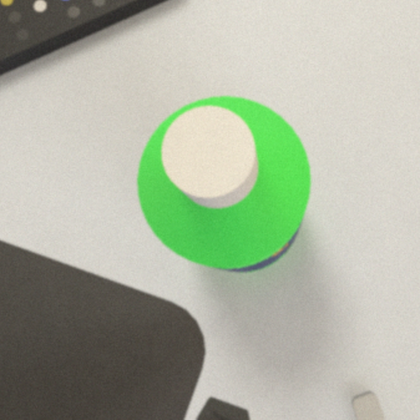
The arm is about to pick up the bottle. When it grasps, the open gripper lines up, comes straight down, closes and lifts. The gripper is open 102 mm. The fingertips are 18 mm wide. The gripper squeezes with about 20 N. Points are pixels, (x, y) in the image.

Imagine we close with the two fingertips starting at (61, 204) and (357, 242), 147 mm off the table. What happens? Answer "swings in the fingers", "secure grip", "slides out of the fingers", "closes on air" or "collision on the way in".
slides out of the fingers
